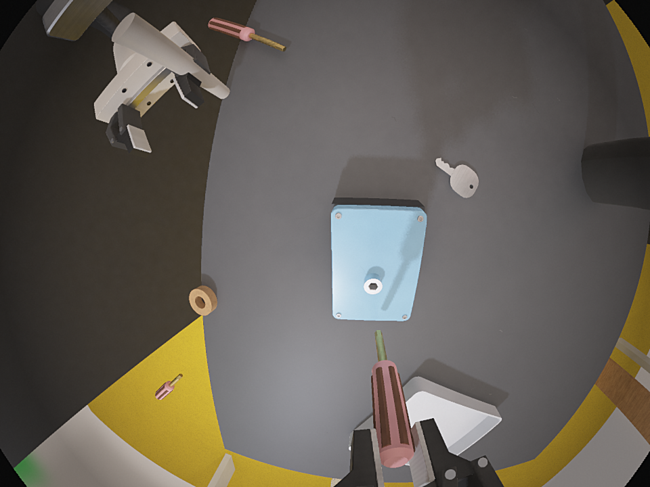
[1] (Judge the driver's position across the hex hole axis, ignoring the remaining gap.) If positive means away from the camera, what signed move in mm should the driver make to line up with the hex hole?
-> -42 mm

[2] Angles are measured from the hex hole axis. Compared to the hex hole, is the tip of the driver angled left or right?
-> Left.

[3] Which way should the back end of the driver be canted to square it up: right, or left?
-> It should be canted left.

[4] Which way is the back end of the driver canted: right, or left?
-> It's canted right.

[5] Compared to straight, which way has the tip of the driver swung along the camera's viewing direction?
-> Away from the camera

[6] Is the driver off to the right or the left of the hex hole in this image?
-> The right

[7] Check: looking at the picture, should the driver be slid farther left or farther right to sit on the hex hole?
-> Farther left

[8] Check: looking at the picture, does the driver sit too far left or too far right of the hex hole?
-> Too far right
